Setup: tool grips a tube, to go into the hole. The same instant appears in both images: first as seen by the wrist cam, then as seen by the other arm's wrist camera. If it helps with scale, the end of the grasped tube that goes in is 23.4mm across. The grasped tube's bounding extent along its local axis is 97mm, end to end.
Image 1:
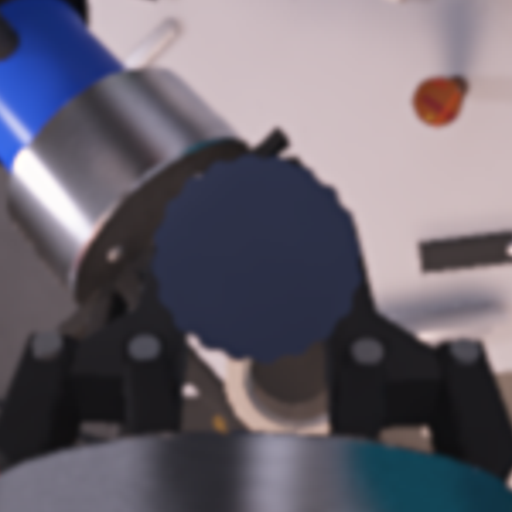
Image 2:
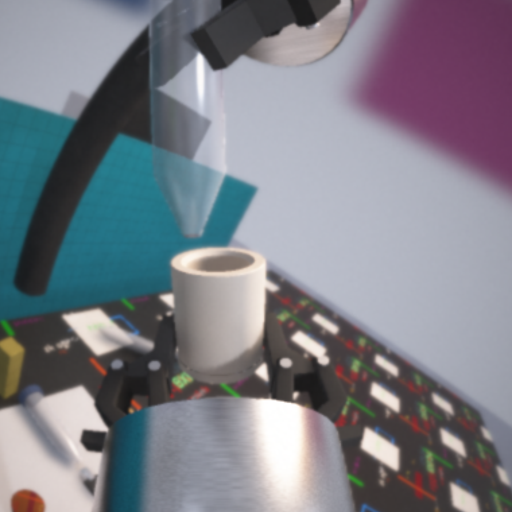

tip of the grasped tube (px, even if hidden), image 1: (257, 280)
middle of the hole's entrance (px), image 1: (300, 372)
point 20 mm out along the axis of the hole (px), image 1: (304, 379)
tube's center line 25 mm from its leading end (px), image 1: (257, 277)
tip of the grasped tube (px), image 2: (192, 235)
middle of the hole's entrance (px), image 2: (218, 259)
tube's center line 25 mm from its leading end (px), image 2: (189, 161)
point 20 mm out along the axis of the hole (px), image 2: (217, 212)
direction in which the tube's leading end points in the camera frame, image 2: [0.03, 0.96, 0.29]
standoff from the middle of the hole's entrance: 16.7 mm
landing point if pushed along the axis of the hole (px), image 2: (194, 282)
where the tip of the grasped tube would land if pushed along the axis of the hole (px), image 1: (257, 282)

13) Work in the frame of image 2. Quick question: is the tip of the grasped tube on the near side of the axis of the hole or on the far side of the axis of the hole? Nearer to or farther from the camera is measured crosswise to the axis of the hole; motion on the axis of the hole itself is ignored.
near side

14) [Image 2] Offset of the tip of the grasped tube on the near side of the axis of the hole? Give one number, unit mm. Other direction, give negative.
25.3

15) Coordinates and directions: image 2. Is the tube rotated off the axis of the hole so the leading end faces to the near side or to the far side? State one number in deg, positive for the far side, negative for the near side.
0
